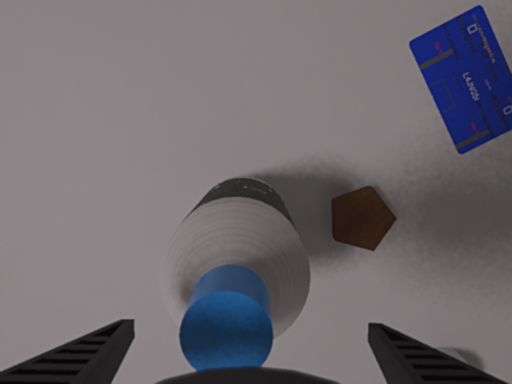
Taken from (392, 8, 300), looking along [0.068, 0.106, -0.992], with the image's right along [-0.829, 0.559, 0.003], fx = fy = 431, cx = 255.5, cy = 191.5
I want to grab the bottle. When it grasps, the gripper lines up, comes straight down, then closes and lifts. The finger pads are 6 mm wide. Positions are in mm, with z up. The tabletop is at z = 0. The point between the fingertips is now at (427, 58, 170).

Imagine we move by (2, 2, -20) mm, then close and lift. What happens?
It's held firmly, and lifts cleanly.
